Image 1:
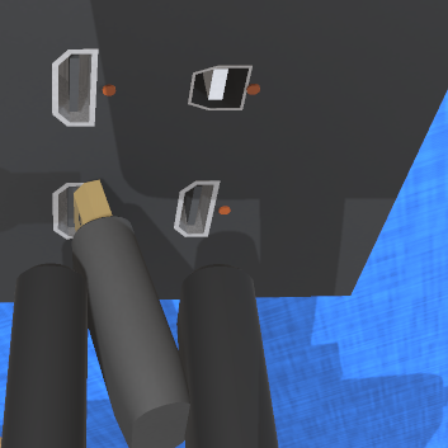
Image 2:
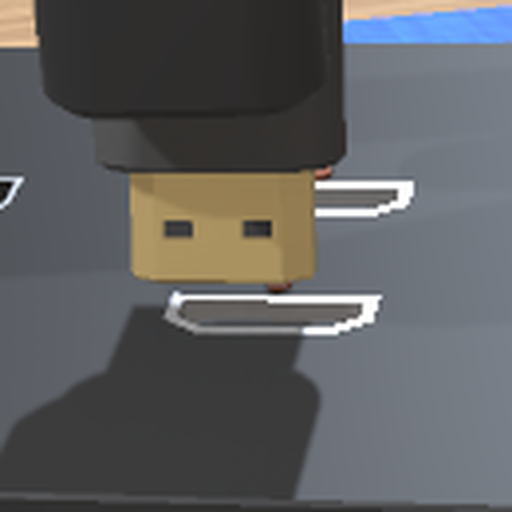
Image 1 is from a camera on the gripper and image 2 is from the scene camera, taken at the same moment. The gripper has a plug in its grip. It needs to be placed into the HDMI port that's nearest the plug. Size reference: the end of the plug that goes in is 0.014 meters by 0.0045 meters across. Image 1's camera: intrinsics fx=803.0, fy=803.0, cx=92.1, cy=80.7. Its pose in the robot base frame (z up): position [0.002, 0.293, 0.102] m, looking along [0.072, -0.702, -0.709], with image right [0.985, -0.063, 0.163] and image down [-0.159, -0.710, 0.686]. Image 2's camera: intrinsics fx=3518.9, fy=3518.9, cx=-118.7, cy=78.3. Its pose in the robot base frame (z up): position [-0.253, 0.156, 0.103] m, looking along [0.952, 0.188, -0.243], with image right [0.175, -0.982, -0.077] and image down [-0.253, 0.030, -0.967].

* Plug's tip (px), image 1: (86, 207)
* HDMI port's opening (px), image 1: (71, 211)
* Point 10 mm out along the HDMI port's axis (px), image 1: (73, 260)
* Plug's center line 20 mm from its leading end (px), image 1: (120, 309)
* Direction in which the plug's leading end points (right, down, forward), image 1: [-0.27, -0.68, 0.69]
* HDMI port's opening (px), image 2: (269, 314)
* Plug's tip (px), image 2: (223, 277)
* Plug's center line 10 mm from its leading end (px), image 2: (219, 150)
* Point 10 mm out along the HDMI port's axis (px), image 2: (260, 194)
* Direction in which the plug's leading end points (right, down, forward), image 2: [0.04, 0.99, 0.14]
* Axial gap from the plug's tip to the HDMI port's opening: 1.9 mm
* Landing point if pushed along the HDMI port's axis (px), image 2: (225, 300)
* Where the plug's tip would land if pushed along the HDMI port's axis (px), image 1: (86, 198)
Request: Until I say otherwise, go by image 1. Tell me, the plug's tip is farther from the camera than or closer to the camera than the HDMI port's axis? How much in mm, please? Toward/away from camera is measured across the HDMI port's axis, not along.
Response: 3.7 mm closer
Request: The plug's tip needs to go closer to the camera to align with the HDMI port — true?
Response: No
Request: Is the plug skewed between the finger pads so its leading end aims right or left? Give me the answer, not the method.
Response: Left
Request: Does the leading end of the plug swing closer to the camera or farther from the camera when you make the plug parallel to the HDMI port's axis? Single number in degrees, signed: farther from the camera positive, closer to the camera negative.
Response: 1
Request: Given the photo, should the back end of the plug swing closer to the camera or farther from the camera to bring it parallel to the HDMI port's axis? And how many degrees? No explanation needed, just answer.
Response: 1° closer
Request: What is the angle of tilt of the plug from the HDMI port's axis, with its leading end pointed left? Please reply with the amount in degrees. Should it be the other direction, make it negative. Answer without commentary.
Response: 13
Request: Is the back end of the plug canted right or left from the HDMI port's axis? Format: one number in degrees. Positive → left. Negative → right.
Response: -13
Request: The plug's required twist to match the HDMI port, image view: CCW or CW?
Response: CW
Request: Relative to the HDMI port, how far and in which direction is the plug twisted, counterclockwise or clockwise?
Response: It's twisted 2° counterclockwise.
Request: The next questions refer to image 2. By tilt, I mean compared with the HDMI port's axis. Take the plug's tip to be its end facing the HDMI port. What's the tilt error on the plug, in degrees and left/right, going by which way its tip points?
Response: 3° left
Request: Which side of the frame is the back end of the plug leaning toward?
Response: Right
